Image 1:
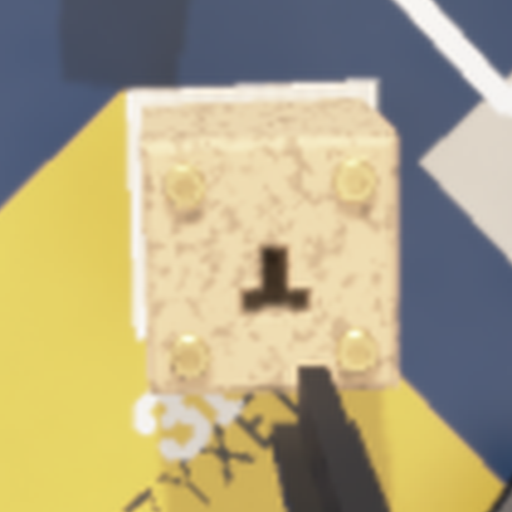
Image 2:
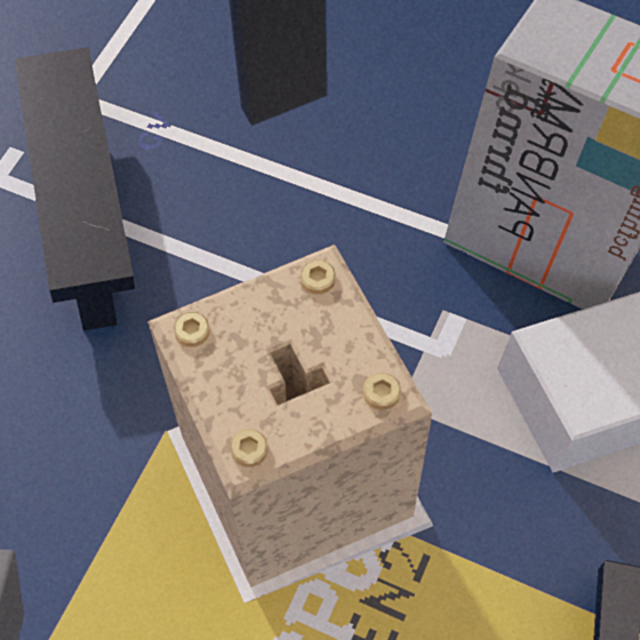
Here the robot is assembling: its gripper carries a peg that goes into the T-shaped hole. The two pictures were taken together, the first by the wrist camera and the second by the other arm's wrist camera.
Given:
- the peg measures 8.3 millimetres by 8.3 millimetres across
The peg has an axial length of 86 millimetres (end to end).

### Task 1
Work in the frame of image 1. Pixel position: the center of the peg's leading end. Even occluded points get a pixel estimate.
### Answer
(312, 406)
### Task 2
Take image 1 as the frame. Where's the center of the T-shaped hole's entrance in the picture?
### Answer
(274, 281)
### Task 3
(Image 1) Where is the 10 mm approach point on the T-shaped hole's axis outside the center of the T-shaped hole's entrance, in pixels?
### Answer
(279, 297)
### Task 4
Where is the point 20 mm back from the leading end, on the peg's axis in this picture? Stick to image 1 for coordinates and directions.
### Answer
(330, 462)
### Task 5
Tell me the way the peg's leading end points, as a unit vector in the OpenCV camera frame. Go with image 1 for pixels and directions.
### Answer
[0.03, -0.19, 0.98]
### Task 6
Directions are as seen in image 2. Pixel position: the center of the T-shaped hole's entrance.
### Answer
(291, 369)
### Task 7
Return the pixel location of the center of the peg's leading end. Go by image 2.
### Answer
(272, 82)
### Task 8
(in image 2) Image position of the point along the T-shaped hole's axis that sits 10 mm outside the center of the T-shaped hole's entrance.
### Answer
(289, 336)
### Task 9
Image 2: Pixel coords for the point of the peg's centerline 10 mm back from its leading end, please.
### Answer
(266, 7)
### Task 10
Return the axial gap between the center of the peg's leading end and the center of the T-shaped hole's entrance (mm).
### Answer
62.1
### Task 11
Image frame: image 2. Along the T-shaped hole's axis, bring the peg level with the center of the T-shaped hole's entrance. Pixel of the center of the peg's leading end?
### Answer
(292, 370)
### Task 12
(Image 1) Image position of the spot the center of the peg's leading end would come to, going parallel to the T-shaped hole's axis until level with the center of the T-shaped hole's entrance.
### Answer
(275, 282)
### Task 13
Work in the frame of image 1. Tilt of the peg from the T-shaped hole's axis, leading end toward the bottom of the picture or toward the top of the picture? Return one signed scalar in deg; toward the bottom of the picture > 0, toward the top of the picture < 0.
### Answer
1
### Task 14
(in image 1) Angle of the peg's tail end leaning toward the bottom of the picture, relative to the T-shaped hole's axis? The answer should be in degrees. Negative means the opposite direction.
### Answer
-1
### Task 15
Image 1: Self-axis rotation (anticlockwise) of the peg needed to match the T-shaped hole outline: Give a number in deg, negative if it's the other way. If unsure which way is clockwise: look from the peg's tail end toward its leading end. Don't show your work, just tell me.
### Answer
0
